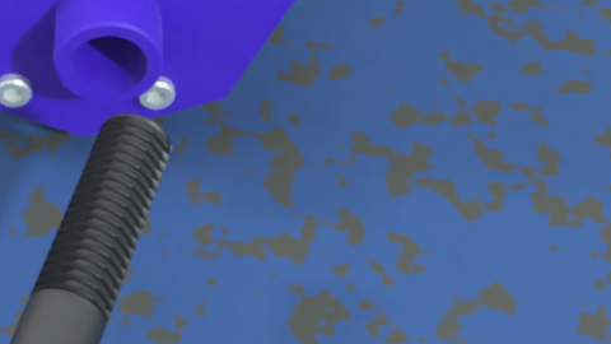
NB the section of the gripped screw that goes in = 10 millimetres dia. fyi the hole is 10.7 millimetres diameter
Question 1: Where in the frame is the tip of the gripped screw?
(136, 139)

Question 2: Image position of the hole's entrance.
(108, 65)

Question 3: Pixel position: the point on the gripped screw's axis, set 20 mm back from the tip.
(90, 253)

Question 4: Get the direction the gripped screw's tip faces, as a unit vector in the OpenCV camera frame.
[0.29, -0.76, 0.58]

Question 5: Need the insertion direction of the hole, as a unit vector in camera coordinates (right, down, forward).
[0.00, -0.79, 0.61]

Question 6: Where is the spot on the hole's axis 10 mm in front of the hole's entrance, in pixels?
(109, 118)

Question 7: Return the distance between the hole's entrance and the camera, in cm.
17.6 cm

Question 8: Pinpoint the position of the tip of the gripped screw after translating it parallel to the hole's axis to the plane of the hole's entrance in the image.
(134, 69)

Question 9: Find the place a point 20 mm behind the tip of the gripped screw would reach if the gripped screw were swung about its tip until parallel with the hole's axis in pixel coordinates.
(139, 258)

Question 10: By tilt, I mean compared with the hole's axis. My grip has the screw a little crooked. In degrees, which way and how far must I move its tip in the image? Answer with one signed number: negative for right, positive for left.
17.0°

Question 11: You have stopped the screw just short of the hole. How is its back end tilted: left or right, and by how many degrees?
Left, 17.0°

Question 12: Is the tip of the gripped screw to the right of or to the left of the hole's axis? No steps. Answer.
right

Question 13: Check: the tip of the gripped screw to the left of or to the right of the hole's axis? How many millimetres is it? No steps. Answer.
3.5 mm right

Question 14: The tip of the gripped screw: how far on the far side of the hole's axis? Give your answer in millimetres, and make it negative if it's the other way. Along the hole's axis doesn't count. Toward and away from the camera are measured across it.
+0.8

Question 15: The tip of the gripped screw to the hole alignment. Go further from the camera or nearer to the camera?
nearer

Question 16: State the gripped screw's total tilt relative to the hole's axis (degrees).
17.0
